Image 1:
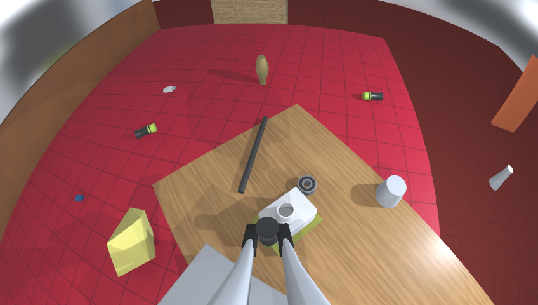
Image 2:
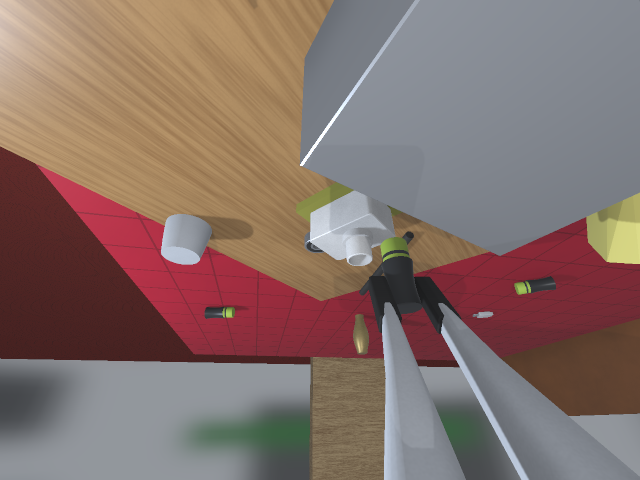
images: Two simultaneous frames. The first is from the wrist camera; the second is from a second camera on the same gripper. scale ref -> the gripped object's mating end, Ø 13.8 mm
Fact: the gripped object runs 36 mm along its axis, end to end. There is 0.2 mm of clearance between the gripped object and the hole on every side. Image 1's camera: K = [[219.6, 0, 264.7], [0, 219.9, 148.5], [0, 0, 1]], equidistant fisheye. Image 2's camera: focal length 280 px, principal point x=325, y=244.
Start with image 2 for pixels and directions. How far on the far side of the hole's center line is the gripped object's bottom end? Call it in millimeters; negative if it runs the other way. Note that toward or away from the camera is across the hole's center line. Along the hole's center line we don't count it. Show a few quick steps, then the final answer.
Image 2: tip at x=393, y=244, hole at x=359, y=260
Image 1: tip at x=269, y=239, hole at x=285, y=209
Let g be the gap along the axis, d the offset away from image 2's camera, and s the offset to the right in image 2
s ≈ 20.4 mm
In image 2 it looks -7.1 mm out along the axis: 0.87 g + 0.49 d - 0.03 s = -7.1
In image 1 it looks -26.5 mm out along the axis: 0.37 g + 0.89 d - 0.29 s = -26.5
Solving: g = 7.3 mm, d = -26.2 mm
Answer: -26.2

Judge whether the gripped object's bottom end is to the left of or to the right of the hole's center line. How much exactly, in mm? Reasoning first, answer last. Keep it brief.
Tip at x=393, y=244, hole at x=359, y=260
Gap along the axis ≈ 7.3 mm
Pushed straight in, it lands at x=391, y=232
Its miss has a component of 34.7 px to the right
Scale that way ≈ 1.7 px/mm
Offset = 34.7 / 1.7 = 20.4 mm
Answer: Right, 20.4 mm
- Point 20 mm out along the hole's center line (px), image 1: x=286, y=200
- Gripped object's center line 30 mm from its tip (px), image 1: x=267, y=230
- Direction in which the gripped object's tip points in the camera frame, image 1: [0.06, 0.60, 0.80]
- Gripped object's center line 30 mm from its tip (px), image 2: x=402, y=296
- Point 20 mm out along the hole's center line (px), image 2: x=362, y=289
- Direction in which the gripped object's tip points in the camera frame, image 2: [-0.02, -0.84, 0.54]
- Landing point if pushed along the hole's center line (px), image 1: x=269, y=241

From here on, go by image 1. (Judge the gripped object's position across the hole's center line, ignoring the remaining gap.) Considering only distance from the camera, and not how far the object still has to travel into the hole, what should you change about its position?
Move it farther from the camera

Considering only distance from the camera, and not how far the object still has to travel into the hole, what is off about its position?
It is too close to the camera
